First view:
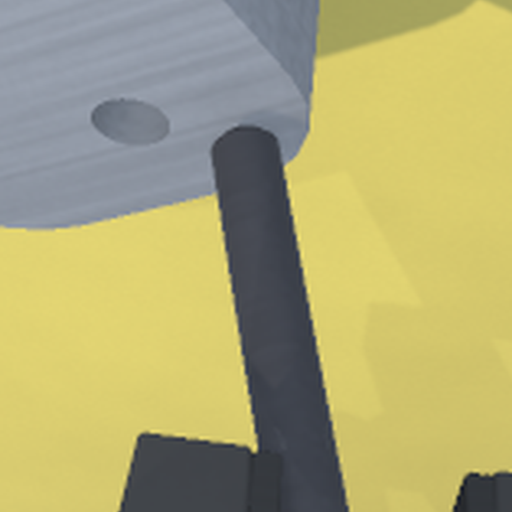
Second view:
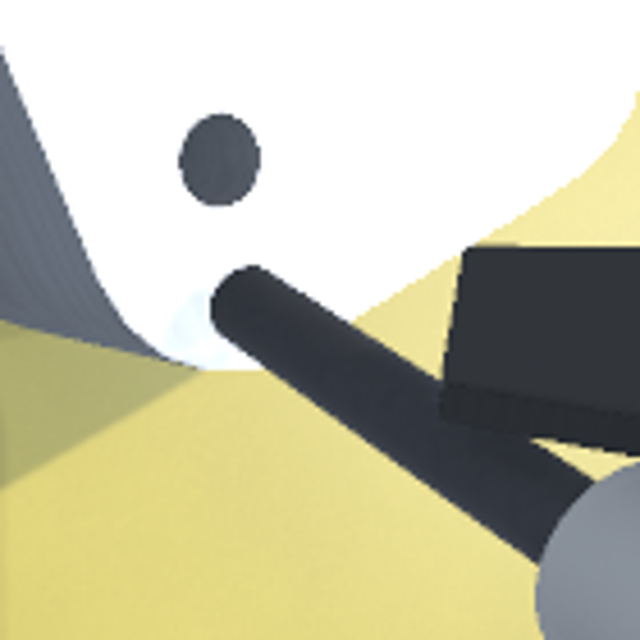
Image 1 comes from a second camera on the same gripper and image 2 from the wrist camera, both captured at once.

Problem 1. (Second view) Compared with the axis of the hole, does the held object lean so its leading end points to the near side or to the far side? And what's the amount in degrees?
Far side, 1°
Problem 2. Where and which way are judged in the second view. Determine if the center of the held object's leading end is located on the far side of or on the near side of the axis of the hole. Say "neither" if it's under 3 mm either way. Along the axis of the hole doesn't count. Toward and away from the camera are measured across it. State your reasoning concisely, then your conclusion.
The second view: leading end at [239, 299], hole at [220, 160]
The first view: leading end at [243, 137], hole at [130, 122]
Let g be the gap along the axis, d the offset away from the second view's camera, and s the offset downward in the second view
s ≈ 9.5 mm
In the second view it looks 2.0 mm out along the axis: 0.5 g + 0.86 d - 0.05 s = 2.0
In the first view it looks -0.3 mm out along the axis: 0.82 g - 0.57 d - 0.07 s = -0.3
Solving: g = 1.7 mm, d = 1.9 mm
Final answer: neither
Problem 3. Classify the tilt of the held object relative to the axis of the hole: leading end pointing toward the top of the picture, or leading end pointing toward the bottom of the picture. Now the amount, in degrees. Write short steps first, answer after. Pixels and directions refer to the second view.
Leading end at [239, 299]
30 mm back along its center line: [469, 457]
If it were straight, that would be at [501, 341]
The difference has a component of 118.3 px toward the bottom of the picture
At about 17.22 px/mm, that's 118.3 / 17.22 = 6.9 mm
Its tail end leans asin(6.9 / 30) = 13° that way, so its leading end points toward the top of the picture
Final answer: Up, 13°
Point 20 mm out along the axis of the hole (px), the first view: [95, 334]
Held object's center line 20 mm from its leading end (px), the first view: [281, 358]
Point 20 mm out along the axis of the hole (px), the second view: [381, 169]
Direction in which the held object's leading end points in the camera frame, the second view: [-0.33, -0.16, 0.93]
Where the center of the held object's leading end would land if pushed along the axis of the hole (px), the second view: [227, 297]
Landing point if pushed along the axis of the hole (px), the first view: [245, 120]
